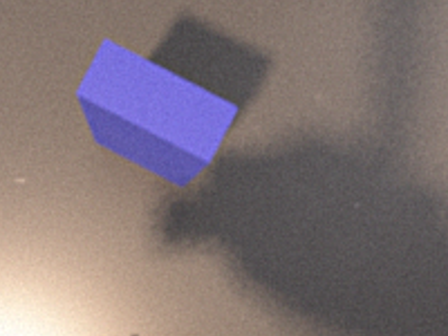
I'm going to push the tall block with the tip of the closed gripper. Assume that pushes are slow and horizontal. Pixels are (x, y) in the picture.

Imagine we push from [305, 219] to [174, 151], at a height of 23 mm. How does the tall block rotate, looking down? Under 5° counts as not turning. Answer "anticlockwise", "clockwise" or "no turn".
no turn
